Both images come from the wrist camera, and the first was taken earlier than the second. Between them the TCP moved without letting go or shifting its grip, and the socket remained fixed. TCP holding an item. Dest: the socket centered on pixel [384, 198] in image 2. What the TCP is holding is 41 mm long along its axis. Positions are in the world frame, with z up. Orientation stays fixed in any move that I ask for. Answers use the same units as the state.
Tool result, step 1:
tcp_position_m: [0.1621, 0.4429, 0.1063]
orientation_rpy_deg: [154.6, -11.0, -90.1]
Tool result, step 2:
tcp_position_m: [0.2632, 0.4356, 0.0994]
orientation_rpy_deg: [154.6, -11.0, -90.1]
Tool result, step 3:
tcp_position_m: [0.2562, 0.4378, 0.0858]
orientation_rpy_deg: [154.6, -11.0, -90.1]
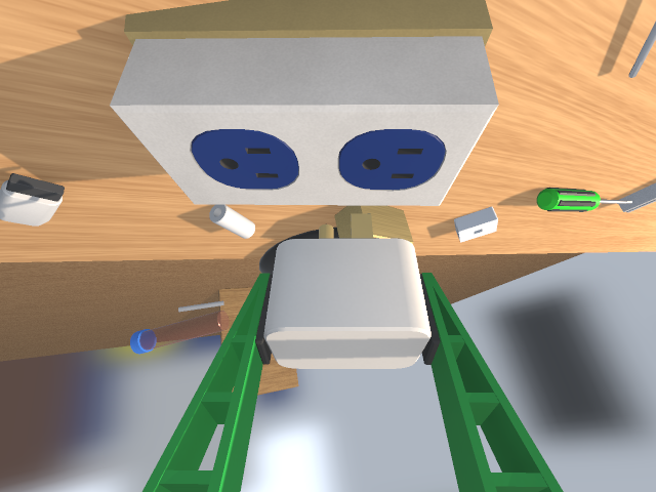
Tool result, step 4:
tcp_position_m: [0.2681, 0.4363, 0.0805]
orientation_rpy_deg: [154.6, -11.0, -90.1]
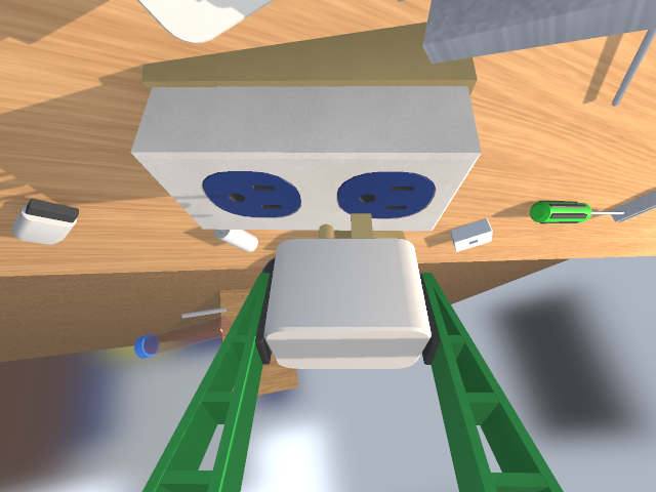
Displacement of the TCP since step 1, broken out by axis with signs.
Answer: [0.1060, -0.0066, -0.0258]

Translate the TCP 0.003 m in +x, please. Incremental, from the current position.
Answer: [0.0030, 0.0000, 0.0000]
